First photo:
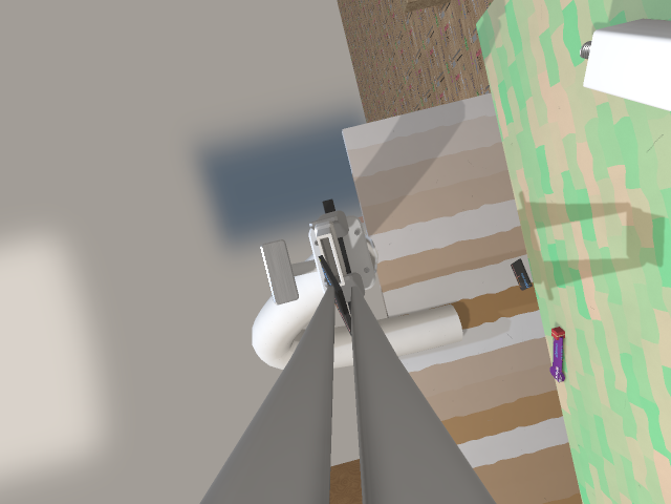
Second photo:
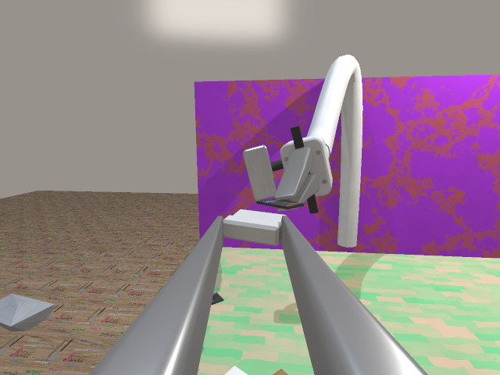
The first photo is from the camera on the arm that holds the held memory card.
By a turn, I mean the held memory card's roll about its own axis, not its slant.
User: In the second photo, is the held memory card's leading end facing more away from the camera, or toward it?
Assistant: Toward
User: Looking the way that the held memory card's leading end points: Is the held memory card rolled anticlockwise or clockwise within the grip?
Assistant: Anticlockwise
